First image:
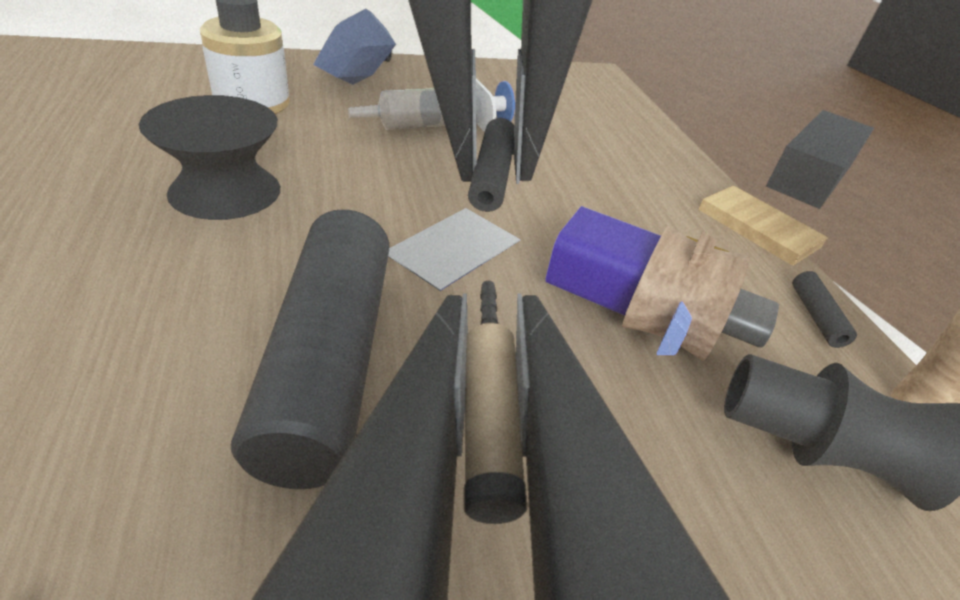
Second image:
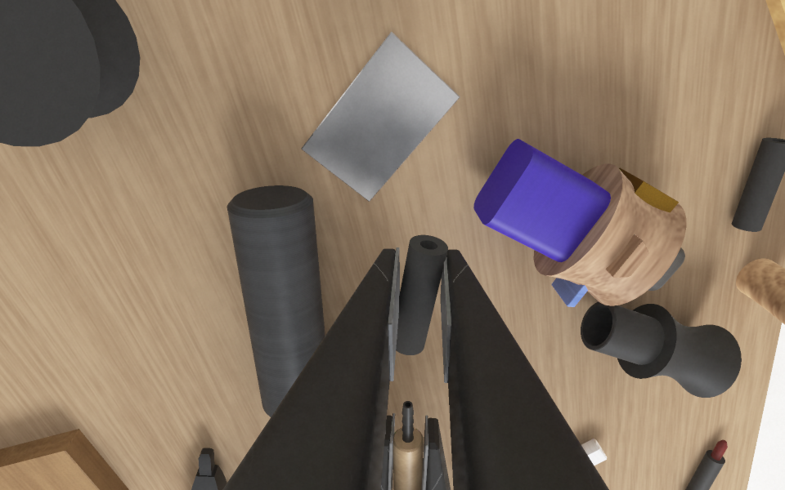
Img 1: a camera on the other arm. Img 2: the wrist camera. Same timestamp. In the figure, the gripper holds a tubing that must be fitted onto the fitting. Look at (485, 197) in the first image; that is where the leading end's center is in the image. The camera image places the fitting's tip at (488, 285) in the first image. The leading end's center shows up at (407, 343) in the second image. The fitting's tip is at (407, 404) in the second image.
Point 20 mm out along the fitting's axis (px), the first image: (486, 232)
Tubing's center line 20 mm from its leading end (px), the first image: (495, 157)
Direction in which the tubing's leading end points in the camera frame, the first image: [-0.14, 0.73, -0.66]
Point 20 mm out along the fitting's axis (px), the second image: (407, 360)
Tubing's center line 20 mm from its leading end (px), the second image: (419, 289)
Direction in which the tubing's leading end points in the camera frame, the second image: [-0.15, 0.84, 0.53]
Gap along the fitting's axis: 30 mm
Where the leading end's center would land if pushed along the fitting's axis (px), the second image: (407, 414)
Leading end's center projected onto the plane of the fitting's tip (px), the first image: (488, 273)
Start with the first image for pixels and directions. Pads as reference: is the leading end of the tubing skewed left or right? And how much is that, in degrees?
9 deg left
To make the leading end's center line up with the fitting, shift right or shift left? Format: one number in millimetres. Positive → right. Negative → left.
0
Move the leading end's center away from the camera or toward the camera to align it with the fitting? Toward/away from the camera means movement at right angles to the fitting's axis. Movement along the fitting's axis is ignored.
Away
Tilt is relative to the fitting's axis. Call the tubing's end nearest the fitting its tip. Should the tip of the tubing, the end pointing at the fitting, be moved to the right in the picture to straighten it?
Yes
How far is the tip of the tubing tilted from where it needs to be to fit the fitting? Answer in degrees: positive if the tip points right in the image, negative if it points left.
-9°
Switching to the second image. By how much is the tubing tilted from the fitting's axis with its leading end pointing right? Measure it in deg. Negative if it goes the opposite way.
-9
